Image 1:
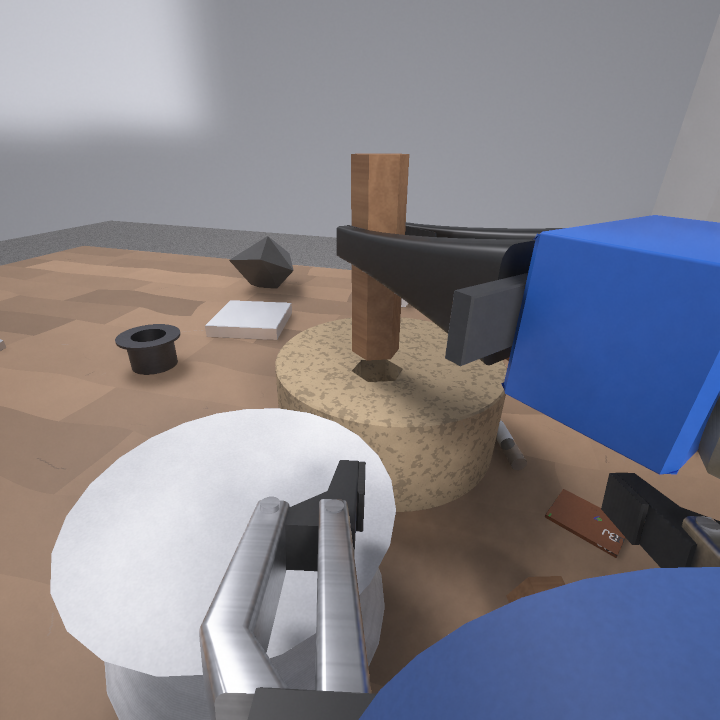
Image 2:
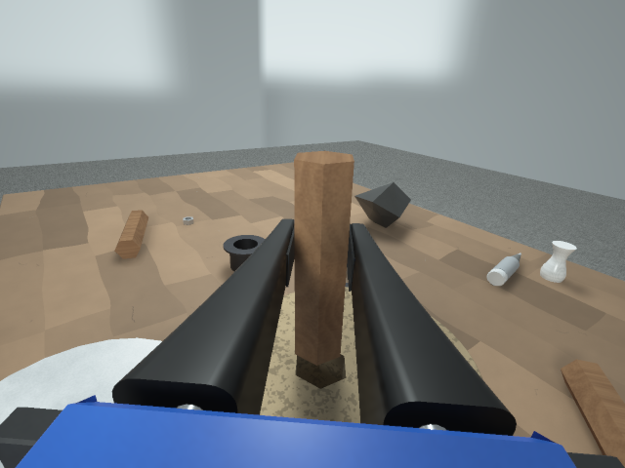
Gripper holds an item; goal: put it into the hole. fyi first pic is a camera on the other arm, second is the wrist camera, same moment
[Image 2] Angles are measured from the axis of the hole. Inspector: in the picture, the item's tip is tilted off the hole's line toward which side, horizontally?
Right
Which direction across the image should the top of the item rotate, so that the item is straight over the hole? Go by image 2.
Right
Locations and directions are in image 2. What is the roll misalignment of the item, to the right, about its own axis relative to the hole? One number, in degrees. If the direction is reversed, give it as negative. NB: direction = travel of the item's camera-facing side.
-1.5
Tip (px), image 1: (375, 350)
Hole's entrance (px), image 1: (377, 369)
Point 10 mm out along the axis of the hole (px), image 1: (378, 353)
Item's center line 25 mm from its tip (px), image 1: (376, 305)
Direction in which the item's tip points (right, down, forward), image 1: [0.00, 0.88, 0.48]
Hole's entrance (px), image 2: (320, 365)
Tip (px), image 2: (318, 345)
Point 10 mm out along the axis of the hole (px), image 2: (321, 350)
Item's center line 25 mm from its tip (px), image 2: (319, 303)
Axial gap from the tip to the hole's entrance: 0.0124 m
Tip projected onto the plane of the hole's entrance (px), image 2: (316, 364)
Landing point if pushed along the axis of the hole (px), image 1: (374, 370)
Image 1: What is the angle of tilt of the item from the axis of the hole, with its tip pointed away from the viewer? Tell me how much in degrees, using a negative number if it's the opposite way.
1.0
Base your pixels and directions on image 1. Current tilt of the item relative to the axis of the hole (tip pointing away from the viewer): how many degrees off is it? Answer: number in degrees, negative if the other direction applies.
1.0
